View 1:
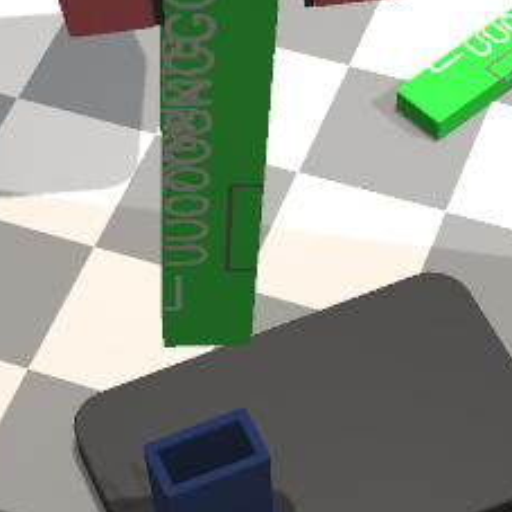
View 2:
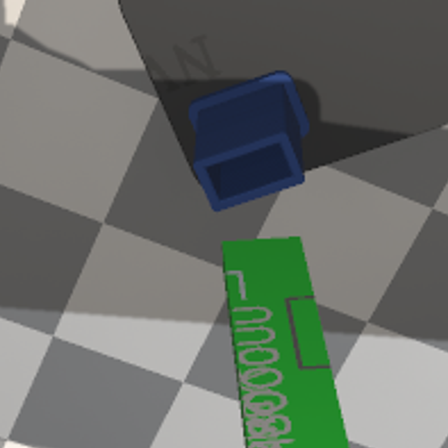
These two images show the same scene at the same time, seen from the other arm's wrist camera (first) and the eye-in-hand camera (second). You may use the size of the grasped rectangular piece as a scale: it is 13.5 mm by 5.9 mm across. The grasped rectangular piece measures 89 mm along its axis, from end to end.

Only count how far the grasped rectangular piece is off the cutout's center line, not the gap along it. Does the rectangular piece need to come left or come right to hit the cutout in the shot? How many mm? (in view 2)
Left, 2 mm
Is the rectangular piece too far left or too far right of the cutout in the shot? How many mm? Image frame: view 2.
Right, 2 mm
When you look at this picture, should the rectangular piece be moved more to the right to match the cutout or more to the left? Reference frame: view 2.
left
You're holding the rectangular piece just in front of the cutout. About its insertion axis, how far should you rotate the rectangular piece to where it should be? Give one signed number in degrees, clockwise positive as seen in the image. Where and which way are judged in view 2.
-19°
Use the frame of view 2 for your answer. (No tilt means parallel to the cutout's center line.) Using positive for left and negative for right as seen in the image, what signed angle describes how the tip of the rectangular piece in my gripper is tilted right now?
5°
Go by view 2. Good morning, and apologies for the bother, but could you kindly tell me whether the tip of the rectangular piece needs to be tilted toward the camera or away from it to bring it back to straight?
Away
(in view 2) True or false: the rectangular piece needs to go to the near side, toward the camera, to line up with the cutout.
False
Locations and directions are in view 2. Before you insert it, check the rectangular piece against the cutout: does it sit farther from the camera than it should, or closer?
Closer
